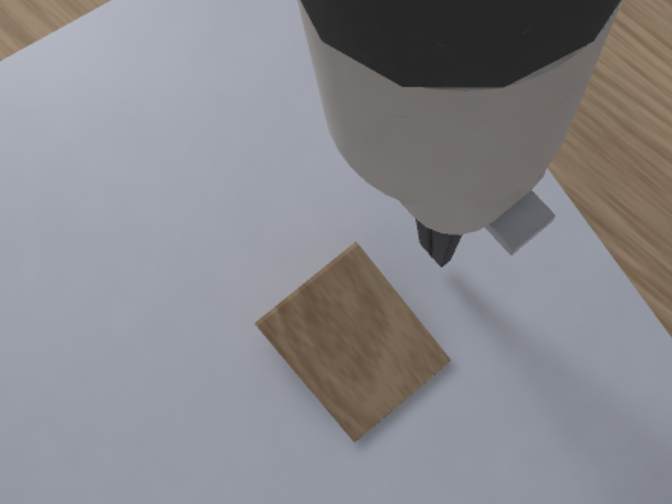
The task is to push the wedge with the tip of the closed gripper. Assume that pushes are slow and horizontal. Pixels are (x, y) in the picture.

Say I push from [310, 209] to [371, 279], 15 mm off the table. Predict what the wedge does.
It slides, and turns clockwise by about 25° (seen from above).
